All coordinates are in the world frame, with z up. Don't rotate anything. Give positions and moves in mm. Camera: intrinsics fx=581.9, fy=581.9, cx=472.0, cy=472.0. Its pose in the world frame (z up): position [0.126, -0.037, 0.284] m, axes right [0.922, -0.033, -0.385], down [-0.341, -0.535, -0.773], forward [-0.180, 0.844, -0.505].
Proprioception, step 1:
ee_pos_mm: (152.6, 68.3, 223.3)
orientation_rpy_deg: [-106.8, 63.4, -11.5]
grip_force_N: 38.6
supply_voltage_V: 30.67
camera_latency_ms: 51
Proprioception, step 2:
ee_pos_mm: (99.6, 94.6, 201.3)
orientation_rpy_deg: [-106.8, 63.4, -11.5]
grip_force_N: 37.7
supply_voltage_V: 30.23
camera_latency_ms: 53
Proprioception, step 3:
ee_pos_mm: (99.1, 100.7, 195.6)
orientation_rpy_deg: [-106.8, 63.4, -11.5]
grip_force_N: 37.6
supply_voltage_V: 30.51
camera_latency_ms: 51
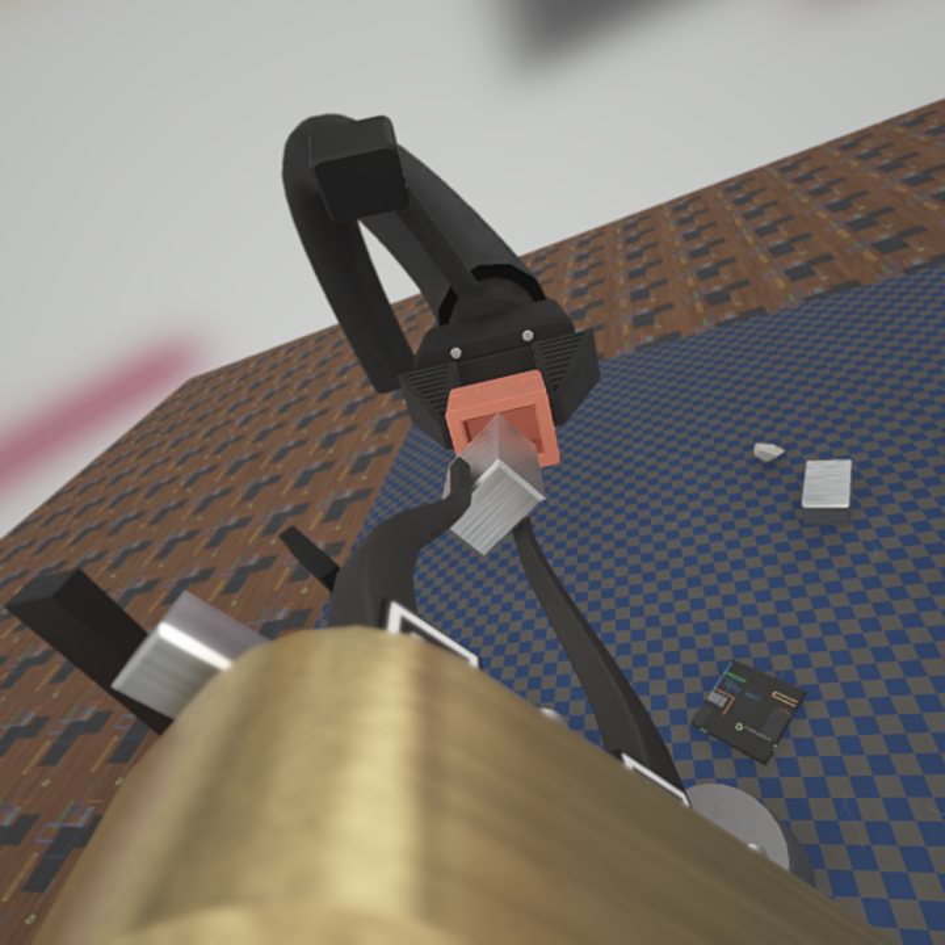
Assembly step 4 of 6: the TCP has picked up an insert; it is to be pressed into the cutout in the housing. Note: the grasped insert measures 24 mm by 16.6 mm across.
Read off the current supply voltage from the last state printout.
30.51 V
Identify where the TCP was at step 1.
(152.6, 68.3, 223.3)
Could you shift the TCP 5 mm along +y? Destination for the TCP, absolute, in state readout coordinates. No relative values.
(99.1, 105.7, 195.6)
